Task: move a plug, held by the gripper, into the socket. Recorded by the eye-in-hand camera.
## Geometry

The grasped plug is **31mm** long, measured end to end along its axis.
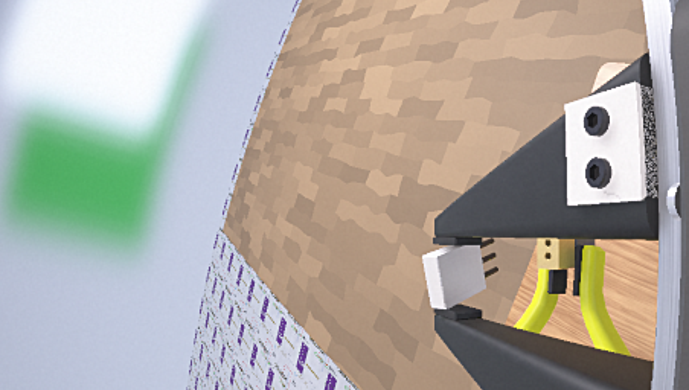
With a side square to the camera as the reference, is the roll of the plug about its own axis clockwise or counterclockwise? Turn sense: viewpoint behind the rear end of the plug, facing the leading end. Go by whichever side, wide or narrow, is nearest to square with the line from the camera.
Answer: Clockwise
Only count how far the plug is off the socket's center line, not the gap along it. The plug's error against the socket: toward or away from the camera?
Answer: Away
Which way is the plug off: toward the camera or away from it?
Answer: Away from the camera, 2.4 mm.
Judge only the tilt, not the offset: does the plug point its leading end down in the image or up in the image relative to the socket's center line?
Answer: Up
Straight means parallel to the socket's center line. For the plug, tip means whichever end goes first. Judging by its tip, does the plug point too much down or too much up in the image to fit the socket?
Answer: up
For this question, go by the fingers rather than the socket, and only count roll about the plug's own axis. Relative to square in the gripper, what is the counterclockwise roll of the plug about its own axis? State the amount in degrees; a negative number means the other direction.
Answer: 1
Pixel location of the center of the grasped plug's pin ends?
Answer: [494, 255]
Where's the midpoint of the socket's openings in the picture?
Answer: [547, 243]
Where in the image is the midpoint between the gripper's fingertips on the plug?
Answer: [446, 274]
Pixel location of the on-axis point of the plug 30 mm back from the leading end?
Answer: [436, 282]
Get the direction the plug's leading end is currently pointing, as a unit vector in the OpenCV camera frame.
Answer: [0.63, -0.23, 0.74]
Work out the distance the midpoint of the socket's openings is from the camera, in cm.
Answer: 18.2 cm
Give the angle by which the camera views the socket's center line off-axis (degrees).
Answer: 35°
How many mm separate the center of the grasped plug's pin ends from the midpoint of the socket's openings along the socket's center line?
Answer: 28.5 mm
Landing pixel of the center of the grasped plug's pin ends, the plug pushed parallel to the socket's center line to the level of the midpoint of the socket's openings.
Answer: [543, 252]
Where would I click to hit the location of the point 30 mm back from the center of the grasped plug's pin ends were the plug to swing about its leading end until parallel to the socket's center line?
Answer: [426, 258]
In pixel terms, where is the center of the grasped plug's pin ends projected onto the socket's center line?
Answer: [499, 244]
